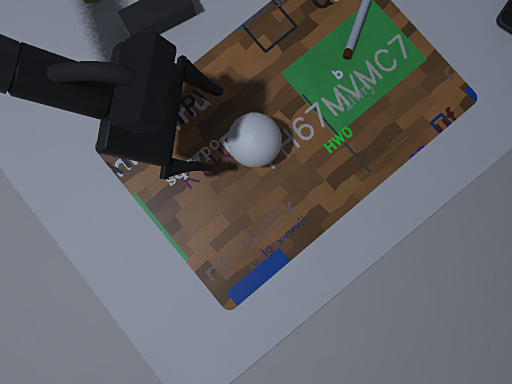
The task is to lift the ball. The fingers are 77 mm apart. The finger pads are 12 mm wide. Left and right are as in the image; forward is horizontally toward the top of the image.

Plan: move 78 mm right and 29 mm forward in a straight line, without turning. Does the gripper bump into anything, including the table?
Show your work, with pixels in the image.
Path of the gripper's tip: [215, 130] to [287, 103]
Height above the table: 52 mm to 52 mm
After 37 mm, a finger hits the ball at [239, 153].
Answer: Yes.
